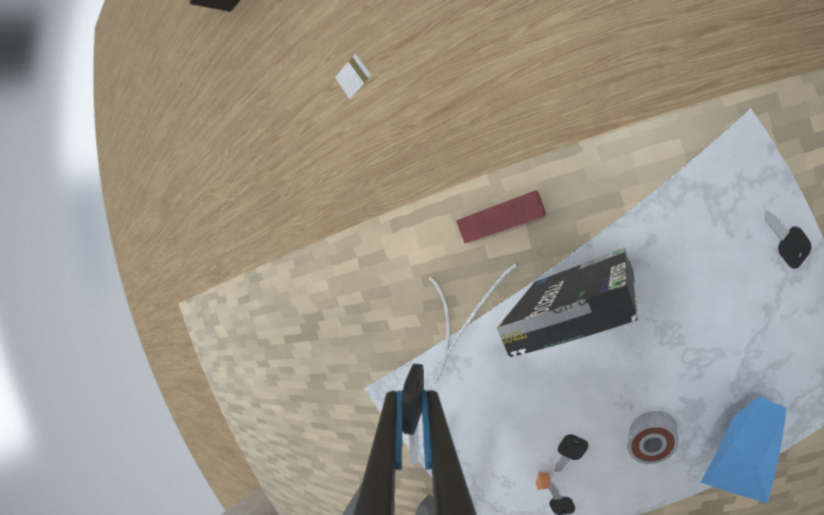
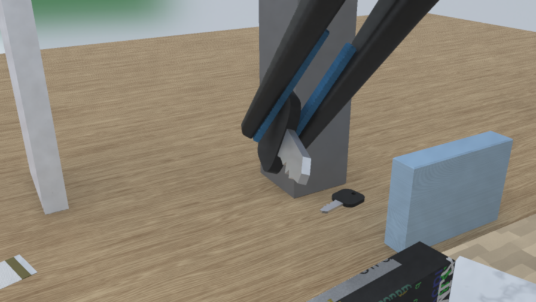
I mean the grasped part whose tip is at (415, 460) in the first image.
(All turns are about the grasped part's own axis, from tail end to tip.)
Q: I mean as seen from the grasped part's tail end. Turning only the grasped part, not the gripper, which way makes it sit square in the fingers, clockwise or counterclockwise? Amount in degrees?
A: Counterclockwise, 13°

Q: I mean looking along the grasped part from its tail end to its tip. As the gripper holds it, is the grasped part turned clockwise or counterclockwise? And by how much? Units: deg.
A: Clockwise, 13°

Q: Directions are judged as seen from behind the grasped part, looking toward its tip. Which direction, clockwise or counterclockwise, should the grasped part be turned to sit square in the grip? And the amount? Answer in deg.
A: Counterclockwise, 13°

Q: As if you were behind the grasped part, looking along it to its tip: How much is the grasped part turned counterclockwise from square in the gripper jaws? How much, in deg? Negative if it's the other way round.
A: -13
